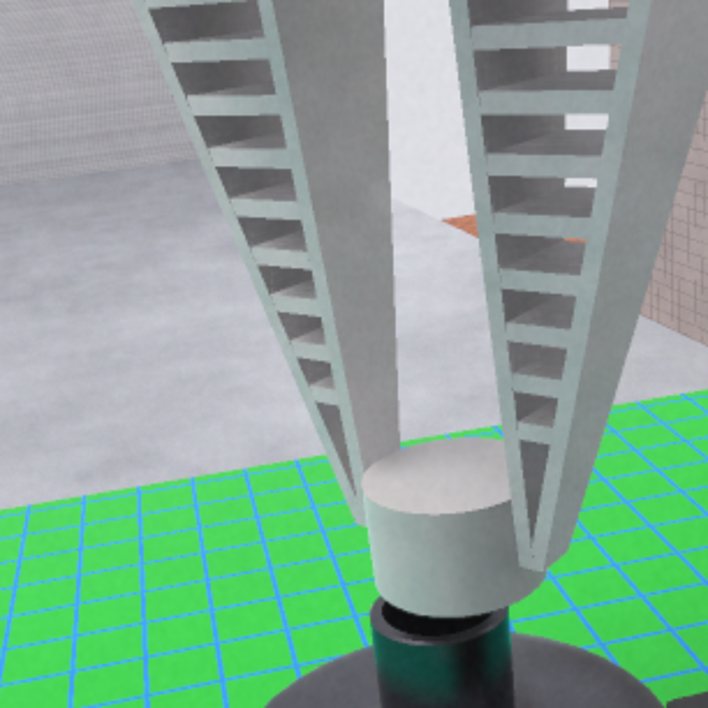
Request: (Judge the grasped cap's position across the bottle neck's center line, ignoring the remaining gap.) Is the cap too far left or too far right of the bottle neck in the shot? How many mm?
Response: Right, 3.6 mm
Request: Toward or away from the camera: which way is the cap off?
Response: Toward the camera
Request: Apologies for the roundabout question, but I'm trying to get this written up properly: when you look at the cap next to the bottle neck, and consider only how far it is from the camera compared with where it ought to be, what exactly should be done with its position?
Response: Move it farther from the camera
